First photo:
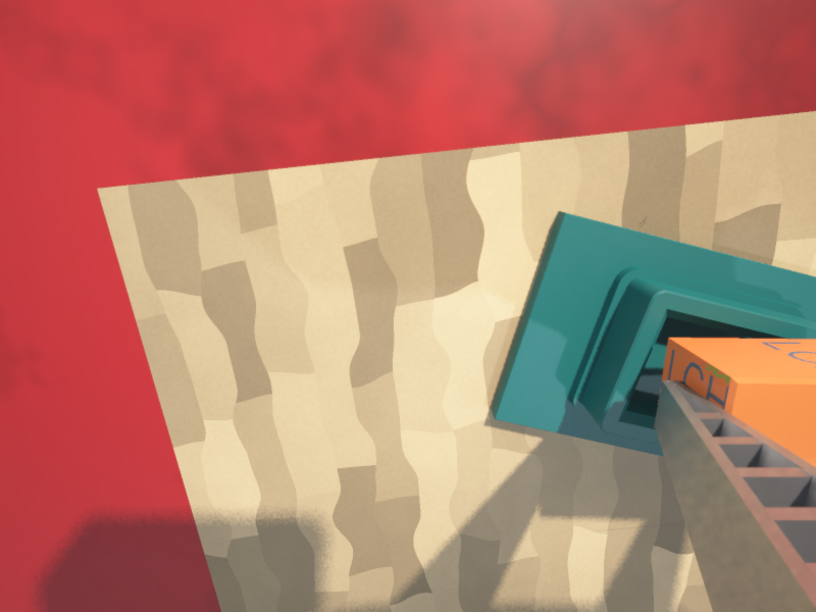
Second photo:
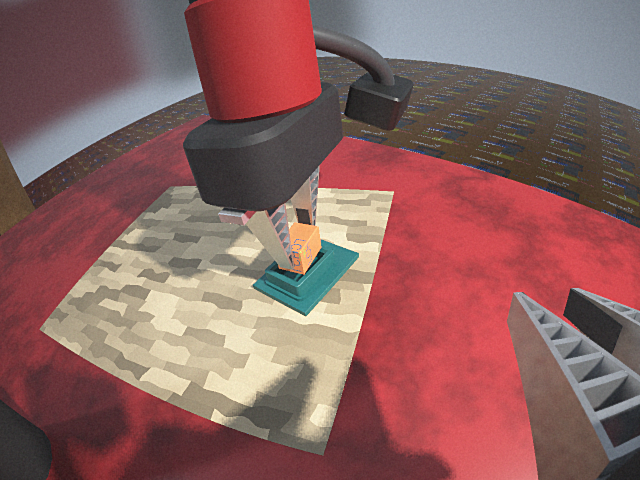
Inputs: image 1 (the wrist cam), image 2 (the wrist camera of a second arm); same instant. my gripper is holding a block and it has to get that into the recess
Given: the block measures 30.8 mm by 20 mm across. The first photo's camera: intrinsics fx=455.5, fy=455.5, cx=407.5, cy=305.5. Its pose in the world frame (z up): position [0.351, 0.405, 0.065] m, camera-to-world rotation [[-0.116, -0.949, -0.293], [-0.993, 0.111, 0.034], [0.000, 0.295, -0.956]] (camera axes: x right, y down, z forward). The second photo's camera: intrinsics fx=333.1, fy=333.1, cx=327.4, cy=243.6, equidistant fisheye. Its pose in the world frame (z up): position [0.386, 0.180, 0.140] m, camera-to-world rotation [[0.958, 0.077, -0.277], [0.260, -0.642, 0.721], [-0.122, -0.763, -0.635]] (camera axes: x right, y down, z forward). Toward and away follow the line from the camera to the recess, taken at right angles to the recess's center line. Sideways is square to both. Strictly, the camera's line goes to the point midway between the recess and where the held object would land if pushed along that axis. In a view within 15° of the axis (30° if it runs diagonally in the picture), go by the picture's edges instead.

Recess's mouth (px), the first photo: (723, 386)
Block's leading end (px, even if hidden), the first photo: (735, 383)
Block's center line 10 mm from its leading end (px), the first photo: (771, 406)
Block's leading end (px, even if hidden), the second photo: (300, 258)
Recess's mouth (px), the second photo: (299, 260)
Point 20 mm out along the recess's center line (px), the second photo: (294, 239)
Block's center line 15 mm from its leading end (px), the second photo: (298, 242)
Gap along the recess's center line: 2.5 mm
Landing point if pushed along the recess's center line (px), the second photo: (301, 260)
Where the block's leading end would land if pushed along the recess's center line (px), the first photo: (727, 377)
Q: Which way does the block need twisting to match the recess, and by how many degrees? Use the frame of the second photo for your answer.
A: Clockwise, 14°
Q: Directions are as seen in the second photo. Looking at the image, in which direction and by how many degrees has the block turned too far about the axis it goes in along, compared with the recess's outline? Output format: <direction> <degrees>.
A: counterclockwise 14
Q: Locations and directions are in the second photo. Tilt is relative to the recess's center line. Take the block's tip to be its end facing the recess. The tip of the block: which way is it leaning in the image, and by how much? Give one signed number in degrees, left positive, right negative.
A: 3°
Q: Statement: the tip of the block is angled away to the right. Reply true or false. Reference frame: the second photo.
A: false
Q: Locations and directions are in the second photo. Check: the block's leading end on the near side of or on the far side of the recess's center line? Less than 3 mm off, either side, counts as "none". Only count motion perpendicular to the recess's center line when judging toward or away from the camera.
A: none
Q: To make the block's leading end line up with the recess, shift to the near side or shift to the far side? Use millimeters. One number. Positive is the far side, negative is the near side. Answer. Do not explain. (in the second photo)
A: 1.5
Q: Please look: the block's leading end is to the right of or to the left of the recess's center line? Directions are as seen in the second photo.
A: Right
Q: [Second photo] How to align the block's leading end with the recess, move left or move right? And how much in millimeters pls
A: Left, 1.4 mm
